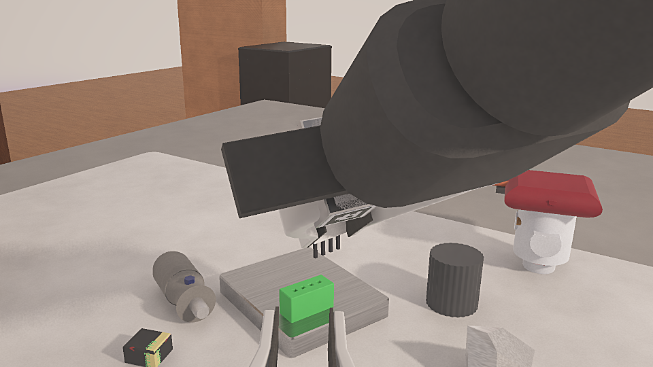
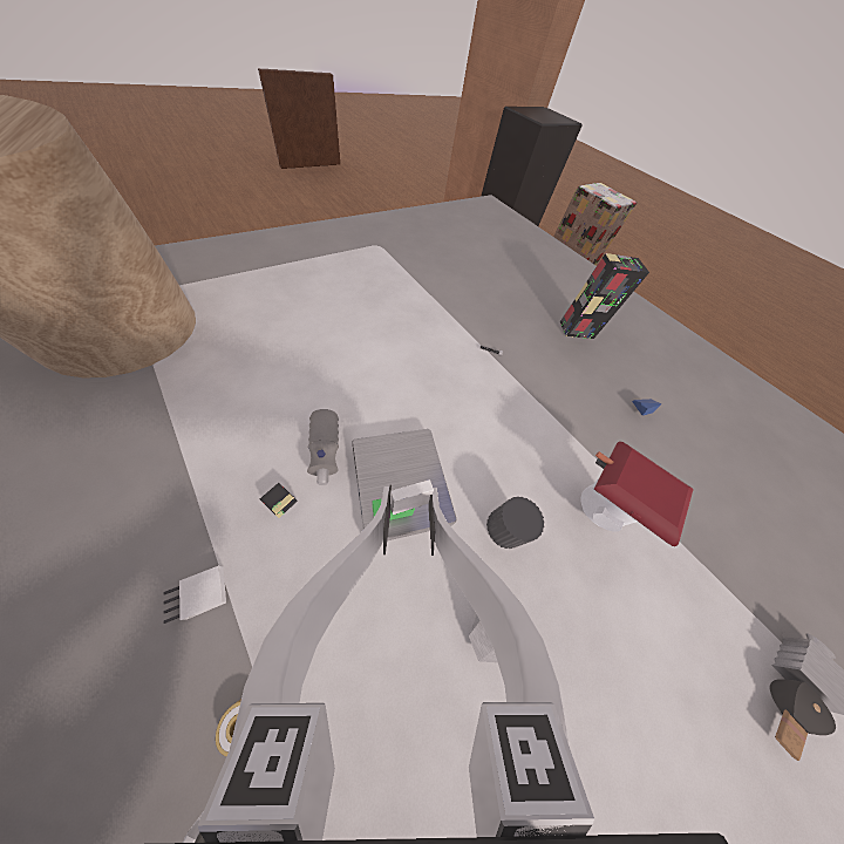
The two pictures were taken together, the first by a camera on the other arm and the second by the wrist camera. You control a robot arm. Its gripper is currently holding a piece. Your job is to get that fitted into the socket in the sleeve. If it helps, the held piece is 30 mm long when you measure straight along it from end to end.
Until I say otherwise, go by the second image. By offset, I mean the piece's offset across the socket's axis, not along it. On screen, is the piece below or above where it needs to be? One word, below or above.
below
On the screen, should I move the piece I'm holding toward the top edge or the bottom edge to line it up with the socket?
top
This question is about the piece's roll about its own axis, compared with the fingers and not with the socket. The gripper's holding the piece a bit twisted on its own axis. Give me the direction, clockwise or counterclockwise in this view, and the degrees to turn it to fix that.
Clockwise, 20°
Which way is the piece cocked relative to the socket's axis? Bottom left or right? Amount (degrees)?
right, 1°
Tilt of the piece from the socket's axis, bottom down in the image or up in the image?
down
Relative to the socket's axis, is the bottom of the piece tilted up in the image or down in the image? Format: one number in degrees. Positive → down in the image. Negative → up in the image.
3
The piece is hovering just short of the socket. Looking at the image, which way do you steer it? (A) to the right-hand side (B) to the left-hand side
B
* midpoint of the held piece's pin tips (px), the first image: (327, 253)
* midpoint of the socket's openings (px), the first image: (306, 285)
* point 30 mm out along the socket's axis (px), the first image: (306, 233)
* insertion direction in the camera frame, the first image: [-0.01, 0.94, 0.33]
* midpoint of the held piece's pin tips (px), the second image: (407, 509)
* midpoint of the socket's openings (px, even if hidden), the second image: (393, 505)
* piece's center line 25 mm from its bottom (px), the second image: (411, 493)
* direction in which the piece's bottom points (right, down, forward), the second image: [-0.12, 0.57, 0.81]
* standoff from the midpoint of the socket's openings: 21.3 mm
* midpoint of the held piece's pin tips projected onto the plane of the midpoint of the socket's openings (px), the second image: (404, 517)
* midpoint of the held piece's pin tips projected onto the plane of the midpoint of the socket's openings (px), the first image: (326, 290)
